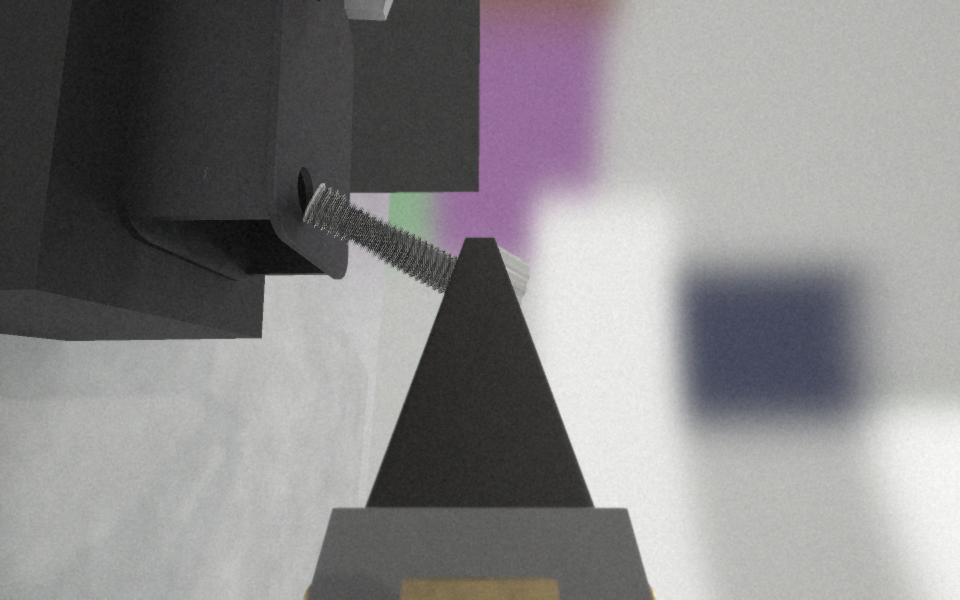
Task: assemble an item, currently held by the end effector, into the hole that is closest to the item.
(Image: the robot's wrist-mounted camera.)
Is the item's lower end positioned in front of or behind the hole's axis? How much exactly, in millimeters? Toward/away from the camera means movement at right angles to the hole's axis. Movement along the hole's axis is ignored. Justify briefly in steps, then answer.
Leading end at (312, 201), hole at (306, 192)
Gap along the axis ≈ 3.0 mm
Pushed straight in, it lands at (300, 201)
Its miss has a component of 5.9 px toward the viewer
Scale that way ≈ 1.21 px/mm
Offset = 5.9 / 1.21 = 4.9 mm
Final answer: 4.9 mm in front

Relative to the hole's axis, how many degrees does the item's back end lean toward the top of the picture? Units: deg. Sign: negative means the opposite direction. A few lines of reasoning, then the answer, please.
Leading end at (312, 201)
30 mm back along its center line: (412, 255)
If it were straight, that would be at (425, 200)
The difference has a component of 56.4 px toward the bottom of the picture
At about 3.69 px/mm, that's 56.4 / 3.69 = 15.3 mm
Its back end leans asin(15.3 / 30) = 31° that way, so its leading end points toward the top of the picture
Final answer: -31

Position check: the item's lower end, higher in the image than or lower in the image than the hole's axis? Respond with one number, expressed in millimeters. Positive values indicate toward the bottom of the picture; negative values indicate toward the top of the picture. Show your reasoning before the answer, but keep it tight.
Leading end at (312, 201), hole at (306, 192)
Gap along the axis ≈ 3.0 mm
Pushed straight in, it lands at (300, 201)
Its miss has a component of 9.3 px toward the bottom of the picture
Scale that way ≈ 3.8 px/mm
Offset = 9.3 / 3.8 = 2.4 mm
Final answer: +2.4

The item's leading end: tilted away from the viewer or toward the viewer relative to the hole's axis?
toward
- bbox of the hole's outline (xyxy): [297, 167, 313, 217]
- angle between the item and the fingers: 89 deg
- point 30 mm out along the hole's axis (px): (415, 191)
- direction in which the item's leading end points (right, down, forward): [-0.85, -0.46, -0.27]
